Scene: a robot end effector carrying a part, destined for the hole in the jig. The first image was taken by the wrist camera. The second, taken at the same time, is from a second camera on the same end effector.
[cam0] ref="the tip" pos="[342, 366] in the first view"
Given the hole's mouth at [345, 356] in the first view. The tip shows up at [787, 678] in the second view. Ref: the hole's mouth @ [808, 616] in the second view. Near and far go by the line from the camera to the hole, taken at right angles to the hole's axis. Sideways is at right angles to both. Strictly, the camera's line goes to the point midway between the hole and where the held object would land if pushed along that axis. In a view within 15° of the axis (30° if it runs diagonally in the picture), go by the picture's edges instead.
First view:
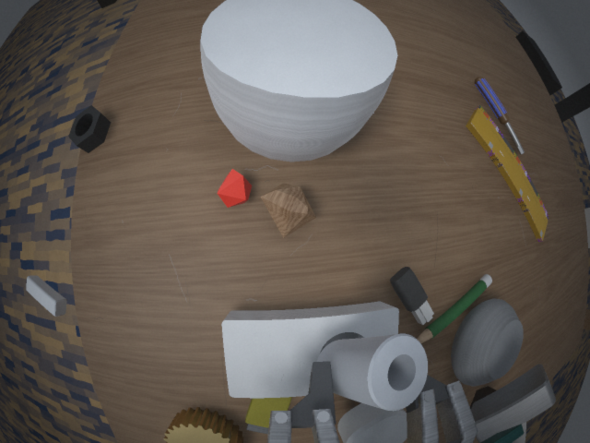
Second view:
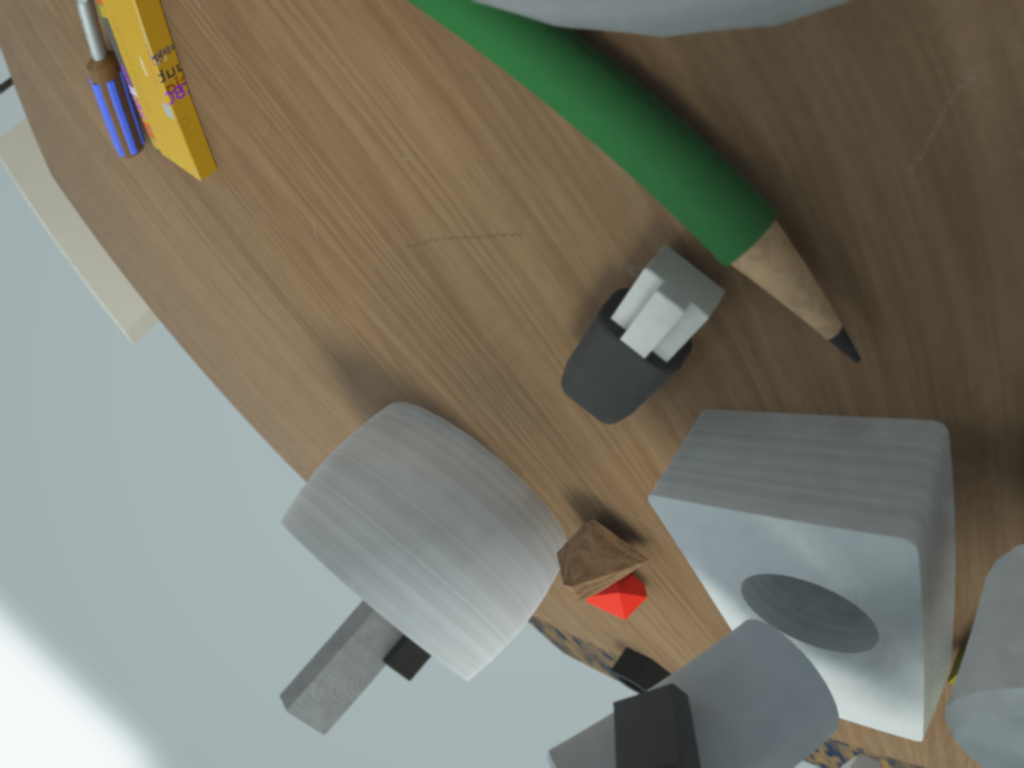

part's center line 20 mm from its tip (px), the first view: [363, 369]
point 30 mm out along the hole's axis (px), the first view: [364, 381]
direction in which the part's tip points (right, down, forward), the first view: [-0.28, 0.47, 0.84]
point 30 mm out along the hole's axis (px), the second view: [733, 754]
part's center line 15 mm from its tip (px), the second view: [726, 726]
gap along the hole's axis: 0.0117 m
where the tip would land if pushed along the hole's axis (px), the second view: [812, 627]
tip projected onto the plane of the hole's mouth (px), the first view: [336, 357]
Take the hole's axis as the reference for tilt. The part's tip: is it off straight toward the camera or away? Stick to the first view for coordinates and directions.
Away, by 10.5°.
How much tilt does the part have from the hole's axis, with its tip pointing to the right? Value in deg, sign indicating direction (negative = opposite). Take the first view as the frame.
-21.2
